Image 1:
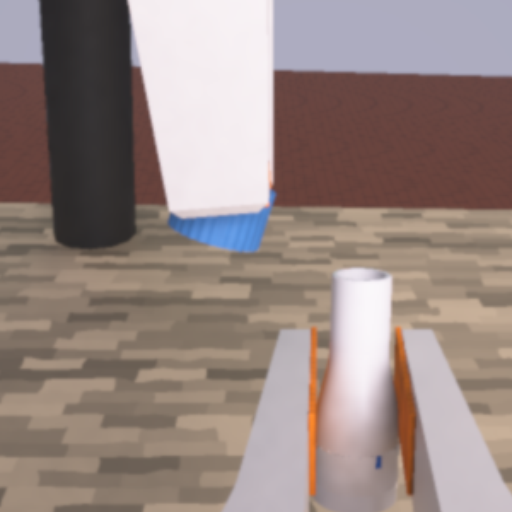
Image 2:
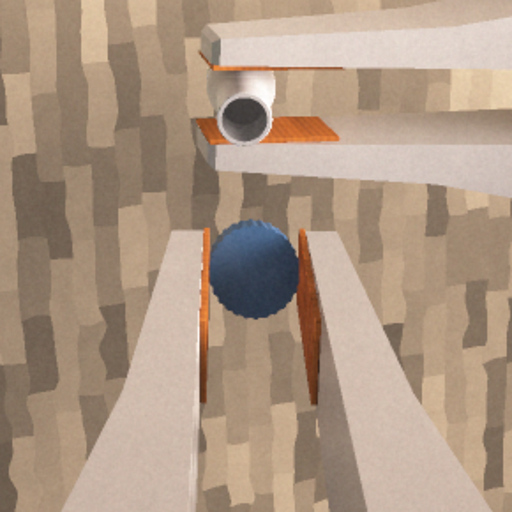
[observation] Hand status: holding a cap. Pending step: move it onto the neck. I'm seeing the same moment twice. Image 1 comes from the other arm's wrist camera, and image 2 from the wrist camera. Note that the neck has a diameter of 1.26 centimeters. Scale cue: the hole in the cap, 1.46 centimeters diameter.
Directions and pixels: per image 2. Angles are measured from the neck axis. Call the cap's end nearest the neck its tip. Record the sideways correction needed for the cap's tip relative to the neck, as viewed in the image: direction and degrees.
Right, 2°
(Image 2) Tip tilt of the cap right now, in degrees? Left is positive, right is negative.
+2°
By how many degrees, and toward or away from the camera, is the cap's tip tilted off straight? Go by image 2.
16 degrees, away from the camera.
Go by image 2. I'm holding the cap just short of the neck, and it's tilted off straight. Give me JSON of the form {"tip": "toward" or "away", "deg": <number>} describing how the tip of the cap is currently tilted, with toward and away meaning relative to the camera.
{"tip": "away", "deg": 16}
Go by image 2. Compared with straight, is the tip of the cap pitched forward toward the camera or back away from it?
The tip is pitched back away from the camera.
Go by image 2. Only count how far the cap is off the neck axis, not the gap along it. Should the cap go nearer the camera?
Yes
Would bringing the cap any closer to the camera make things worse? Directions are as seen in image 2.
No
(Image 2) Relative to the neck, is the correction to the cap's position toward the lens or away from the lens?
Toward the lens
